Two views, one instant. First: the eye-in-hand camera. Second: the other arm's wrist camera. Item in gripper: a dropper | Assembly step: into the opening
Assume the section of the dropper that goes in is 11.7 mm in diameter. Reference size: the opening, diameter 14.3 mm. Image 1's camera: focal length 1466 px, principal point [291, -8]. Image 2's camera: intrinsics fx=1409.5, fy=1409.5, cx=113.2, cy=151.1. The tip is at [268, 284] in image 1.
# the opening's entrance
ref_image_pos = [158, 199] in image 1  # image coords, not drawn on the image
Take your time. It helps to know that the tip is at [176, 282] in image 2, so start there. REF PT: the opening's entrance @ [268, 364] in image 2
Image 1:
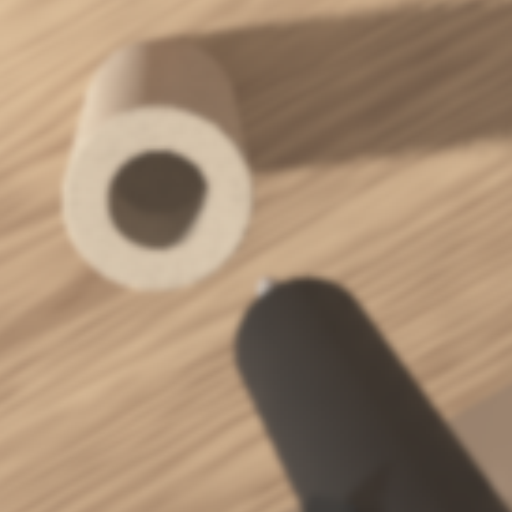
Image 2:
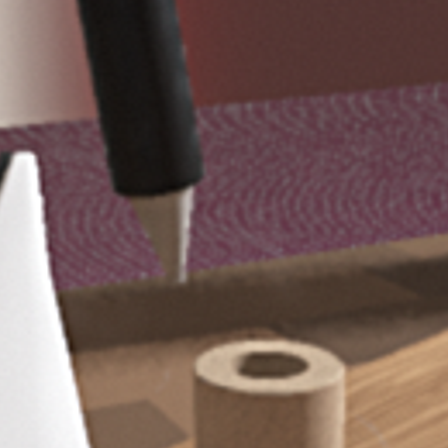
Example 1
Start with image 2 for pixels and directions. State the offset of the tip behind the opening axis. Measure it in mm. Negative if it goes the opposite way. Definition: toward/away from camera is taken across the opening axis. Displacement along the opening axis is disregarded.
2.9
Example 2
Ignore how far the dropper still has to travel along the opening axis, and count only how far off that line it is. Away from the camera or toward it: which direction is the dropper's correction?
Toward the camera.
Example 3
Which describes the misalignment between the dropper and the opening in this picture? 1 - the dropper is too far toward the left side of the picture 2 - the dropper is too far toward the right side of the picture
1
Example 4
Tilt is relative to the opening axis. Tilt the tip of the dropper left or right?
Left
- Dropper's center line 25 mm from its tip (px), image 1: [316, 366]
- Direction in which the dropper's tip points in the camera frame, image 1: [-0.23, -0.18, 0.96]
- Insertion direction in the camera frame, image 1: [-0.08, -0.14, 0.99]
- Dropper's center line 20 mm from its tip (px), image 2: [156, 171]
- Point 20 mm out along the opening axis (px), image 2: [267, 253]
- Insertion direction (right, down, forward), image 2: [0.03, 0.98, 0.20]
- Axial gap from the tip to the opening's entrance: 14.2 mm
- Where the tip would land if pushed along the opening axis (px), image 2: [178, 359]
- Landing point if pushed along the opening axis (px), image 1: [261, 250]
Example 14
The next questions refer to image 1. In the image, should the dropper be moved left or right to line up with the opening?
Left
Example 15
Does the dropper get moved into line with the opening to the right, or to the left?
left
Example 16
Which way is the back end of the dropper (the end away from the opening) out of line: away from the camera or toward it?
Away from the camera
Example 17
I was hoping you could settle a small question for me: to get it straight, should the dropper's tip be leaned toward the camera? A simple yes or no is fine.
No
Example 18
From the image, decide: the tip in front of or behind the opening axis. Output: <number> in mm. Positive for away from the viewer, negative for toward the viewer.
8.6
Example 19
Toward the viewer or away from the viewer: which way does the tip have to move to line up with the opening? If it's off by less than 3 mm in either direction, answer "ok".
Toward
